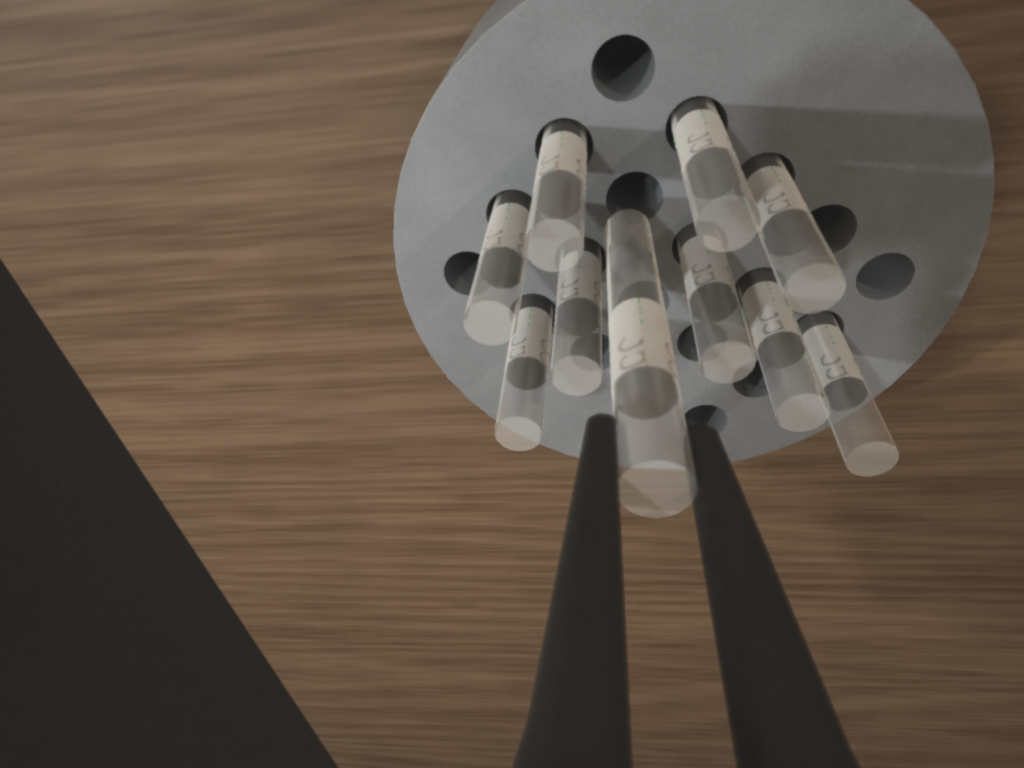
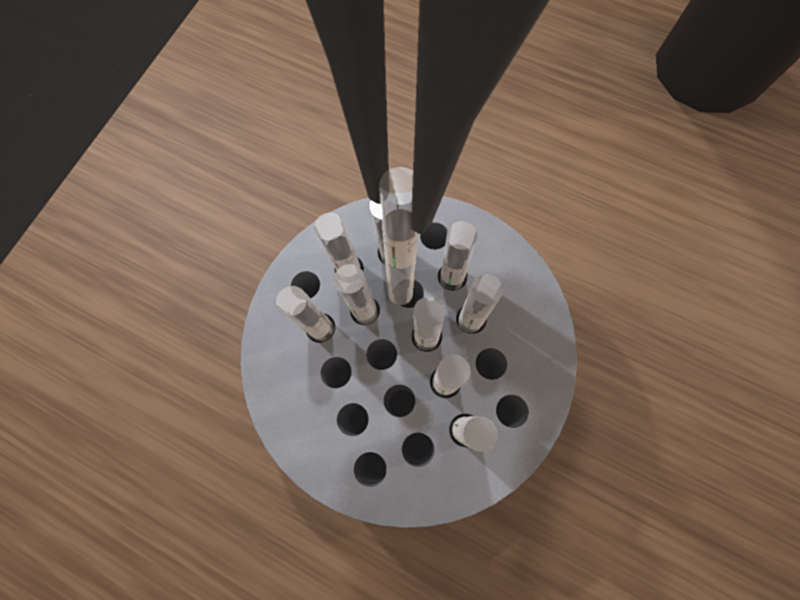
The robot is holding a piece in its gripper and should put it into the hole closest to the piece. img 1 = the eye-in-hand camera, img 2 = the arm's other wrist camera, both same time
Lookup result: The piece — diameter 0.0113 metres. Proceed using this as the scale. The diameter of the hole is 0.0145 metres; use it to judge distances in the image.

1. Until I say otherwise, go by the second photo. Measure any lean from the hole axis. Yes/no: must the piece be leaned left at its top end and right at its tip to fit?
yes
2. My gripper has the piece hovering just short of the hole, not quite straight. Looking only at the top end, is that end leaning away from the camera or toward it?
Away from the camera.
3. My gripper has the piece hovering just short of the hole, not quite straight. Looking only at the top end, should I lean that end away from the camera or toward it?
Toward the camera.
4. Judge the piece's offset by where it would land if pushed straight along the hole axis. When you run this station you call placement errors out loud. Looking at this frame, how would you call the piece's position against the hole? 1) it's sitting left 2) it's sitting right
1
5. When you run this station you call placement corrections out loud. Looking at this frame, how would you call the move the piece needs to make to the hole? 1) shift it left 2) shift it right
2
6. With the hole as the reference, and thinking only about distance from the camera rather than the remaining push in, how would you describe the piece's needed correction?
Further from the camera
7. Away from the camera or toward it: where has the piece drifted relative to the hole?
Toward it
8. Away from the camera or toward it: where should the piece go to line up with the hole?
Away from it
